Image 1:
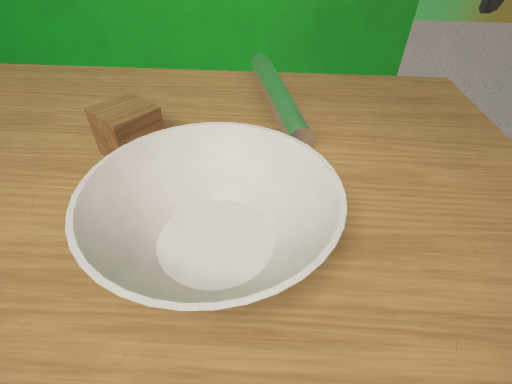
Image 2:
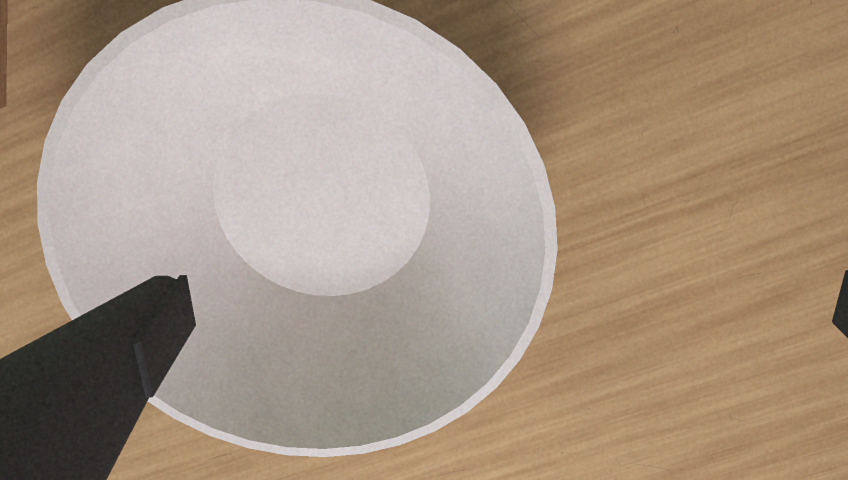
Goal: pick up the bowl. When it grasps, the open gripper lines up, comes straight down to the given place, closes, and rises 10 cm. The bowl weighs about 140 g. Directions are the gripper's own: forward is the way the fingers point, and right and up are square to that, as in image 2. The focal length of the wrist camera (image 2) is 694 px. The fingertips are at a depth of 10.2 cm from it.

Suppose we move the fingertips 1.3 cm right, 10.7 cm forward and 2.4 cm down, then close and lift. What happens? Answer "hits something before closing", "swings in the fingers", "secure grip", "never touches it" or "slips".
swings in the fingers
